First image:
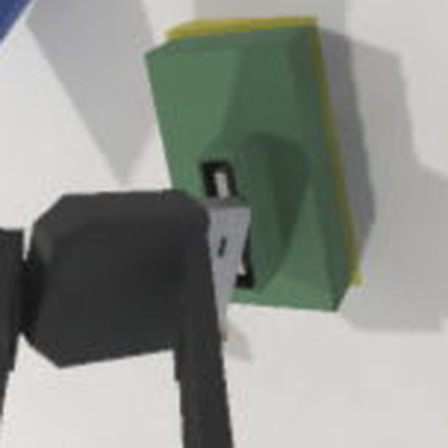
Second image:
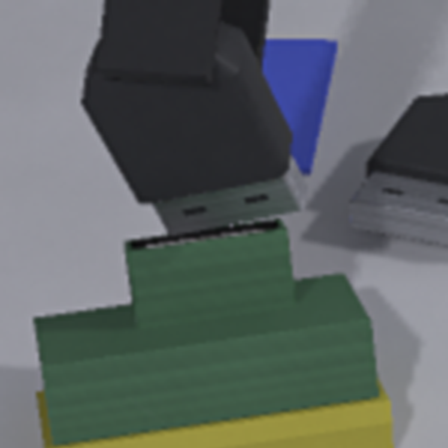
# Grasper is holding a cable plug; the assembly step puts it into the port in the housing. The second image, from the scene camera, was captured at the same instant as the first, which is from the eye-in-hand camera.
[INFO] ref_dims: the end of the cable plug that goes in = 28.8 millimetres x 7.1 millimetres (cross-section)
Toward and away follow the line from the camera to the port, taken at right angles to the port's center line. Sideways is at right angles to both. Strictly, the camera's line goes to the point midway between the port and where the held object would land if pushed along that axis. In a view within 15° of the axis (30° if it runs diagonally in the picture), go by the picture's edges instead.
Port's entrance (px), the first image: (228, 225)
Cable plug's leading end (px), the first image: (227, 263)
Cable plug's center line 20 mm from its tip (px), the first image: (147, 271)
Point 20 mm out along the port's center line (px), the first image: (189, 271)
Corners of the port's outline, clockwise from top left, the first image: (199, 161), (232, 161), (257, 289), (224, 286)
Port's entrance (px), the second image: (204, 234)
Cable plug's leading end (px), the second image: (237, 210)
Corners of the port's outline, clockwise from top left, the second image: (129, 240), (276, 219), (281, 228), (132, 250)
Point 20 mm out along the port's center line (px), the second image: (191, 131)
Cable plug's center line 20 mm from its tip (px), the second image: (199, 139)
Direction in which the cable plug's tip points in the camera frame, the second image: [0.34, 0.49, 0.81]
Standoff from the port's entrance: 3.8 mm
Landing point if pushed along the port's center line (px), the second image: (239, 229)
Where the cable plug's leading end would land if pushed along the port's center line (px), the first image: (234, 255)
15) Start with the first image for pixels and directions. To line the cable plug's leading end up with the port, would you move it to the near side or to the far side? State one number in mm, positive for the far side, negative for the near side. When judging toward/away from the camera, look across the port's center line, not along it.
-4.9
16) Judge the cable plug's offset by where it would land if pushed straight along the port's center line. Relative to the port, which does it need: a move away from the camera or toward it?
toward
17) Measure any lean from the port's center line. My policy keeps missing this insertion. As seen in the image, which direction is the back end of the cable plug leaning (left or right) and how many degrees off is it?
Left, 33 degrees
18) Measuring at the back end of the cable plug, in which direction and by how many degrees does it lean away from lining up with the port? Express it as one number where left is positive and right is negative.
+33°
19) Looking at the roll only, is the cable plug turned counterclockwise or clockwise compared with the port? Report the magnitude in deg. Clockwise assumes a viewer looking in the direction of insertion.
Clockwise, 19°
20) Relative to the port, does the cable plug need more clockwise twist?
No.
